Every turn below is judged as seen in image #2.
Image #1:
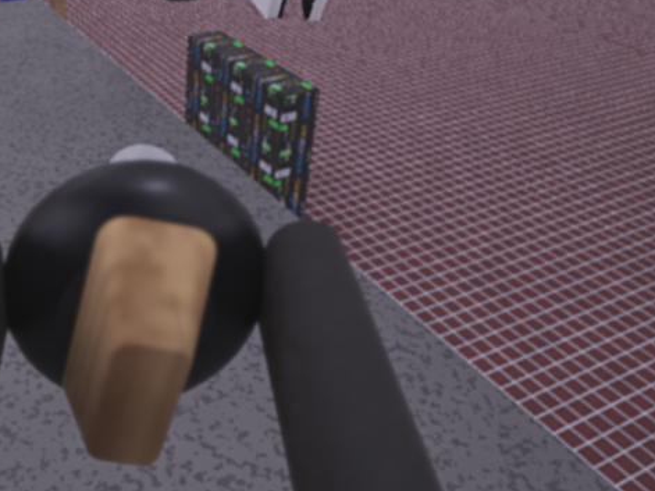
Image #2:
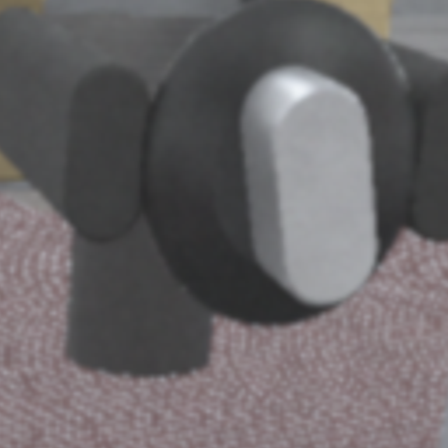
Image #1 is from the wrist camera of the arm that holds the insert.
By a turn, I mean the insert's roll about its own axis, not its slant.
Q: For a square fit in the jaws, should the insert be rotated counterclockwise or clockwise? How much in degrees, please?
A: 12° clockwise

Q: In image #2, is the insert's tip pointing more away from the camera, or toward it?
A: toward

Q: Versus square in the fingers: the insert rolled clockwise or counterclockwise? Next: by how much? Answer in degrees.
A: 12° counterclockwise
